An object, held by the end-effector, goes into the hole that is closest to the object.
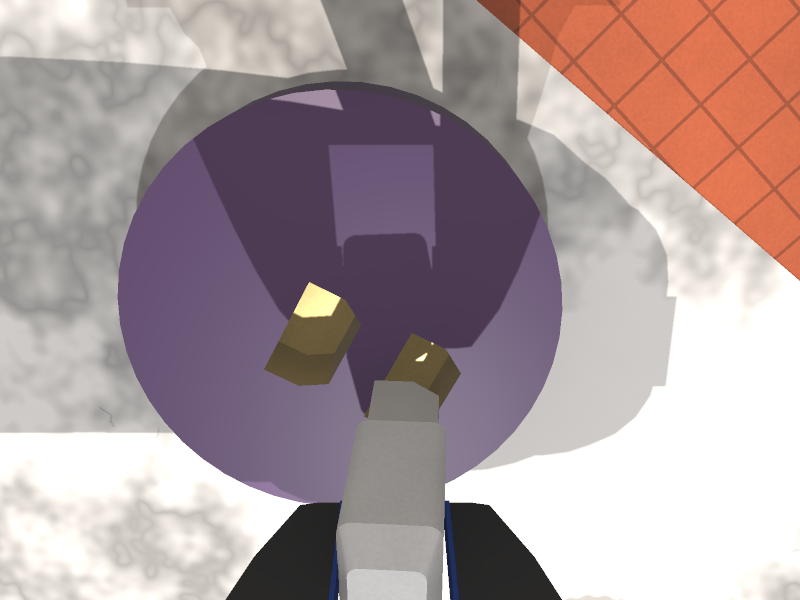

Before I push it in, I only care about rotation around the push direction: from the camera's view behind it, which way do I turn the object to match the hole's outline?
Clockwise
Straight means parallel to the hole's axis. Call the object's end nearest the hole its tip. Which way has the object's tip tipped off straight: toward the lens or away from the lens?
Toward the lens, by 7°.
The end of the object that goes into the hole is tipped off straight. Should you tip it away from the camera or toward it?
away
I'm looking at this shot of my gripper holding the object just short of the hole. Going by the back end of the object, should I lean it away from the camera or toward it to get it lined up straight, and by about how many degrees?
Toward the camera, 7°
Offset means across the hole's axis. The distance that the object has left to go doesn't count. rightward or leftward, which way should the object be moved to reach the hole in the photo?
rightward
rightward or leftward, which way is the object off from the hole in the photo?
leftward
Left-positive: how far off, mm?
2.2 mm
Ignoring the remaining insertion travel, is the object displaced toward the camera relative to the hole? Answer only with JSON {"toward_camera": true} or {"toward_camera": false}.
{"toward_camera": false}
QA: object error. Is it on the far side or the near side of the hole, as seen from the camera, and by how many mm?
Far side, 4.5 mm
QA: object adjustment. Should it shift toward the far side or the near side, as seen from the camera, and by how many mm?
Near side, 4.5 mm
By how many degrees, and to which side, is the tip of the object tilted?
4° to the right
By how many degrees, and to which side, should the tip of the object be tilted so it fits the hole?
4° to the left
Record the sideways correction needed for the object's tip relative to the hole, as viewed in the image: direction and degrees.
Left, 4°
